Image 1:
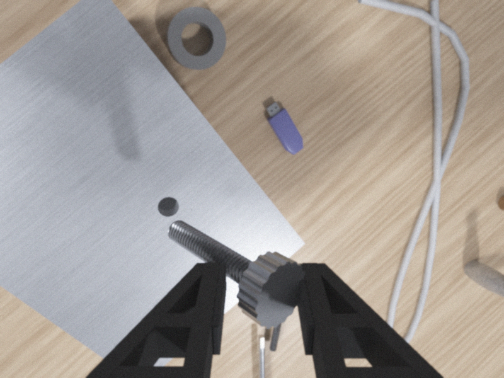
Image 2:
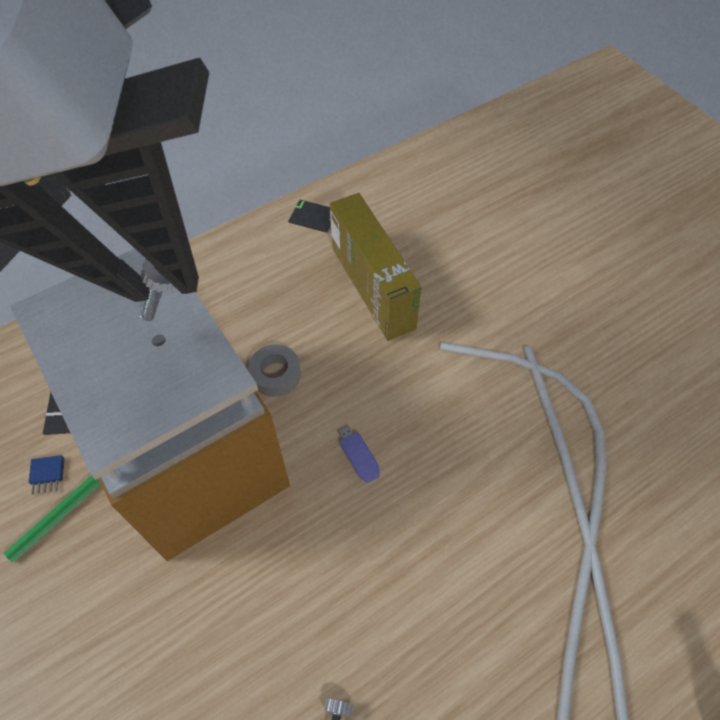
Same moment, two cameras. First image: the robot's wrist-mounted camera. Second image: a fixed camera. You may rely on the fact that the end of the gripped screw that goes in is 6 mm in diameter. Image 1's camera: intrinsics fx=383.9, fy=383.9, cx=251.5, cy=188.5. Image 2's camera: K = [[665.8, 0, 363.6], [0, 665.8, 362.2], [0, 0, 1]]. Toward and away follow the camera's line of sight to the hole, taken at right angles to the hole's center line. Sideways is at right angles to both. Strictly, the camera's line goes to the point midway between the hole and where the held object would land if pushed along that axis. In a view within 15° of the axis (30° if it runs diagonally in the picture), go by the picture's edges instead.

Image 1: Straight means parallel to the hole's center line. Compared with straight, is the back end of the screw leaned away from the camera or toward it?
Away from the camera
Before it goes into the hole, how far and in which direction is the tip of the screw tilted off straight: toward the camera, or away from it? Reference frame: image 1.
8° toward the camera
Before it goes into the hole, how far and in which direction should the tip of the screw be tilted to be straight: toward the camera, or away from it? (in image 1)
8° away from the camera
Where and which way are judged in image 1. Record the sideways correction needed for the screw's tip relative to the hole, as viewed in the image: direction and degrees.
Right, 23°
